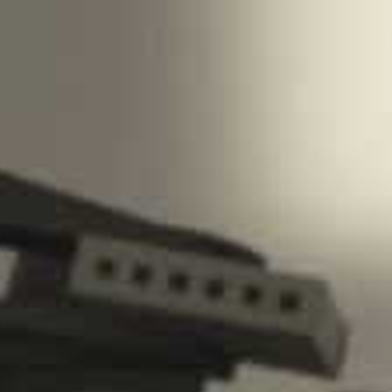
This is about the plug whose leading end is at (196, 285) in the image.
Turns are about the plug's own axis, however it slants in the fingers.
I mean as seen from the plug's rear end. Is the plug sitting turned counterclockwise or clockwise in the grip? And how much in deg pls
Clockwise, 4.2°
